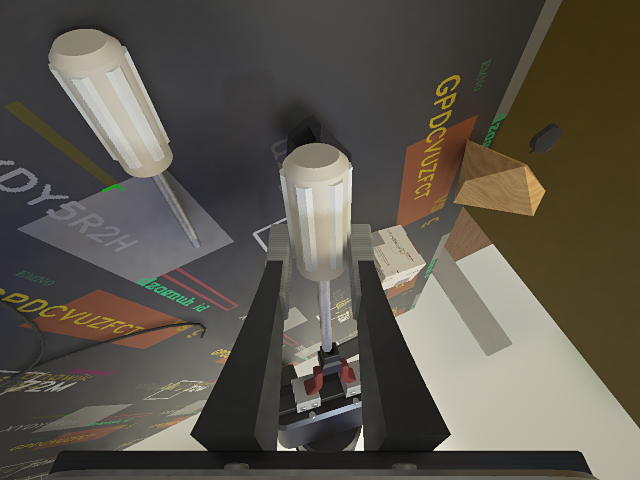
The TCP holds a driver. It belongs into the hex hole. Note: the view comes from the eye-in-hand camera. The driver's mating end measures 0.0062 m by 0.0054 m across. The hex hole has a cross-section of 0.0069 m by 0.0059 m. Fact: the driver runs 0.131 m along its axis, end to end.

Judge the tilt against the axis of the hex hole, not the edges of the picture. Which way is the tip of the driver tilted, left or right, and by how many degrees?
Right, 2.6 degrees

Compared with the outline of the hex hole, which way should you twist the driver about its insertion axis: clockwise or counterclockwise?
Twist it counterclockwise.

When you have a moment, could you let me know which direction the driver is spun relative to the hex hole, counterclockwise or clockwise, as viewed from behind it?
Clockwise

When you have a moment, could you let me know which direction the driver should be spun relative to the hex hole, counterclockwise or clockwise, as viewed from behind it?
Counterclockwise

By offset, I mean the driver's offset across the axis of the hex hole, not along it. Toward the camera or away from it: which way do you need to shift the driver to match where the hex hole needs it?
Away

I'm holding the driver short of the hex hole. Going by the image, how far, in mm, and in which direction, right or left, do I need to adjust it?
2 mm, right

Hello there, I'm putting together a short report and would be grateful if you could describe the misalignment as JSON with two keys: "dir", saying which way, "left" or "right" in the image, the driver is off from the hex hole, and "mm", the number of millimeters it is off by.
{"dir": "left", "mm": 2}
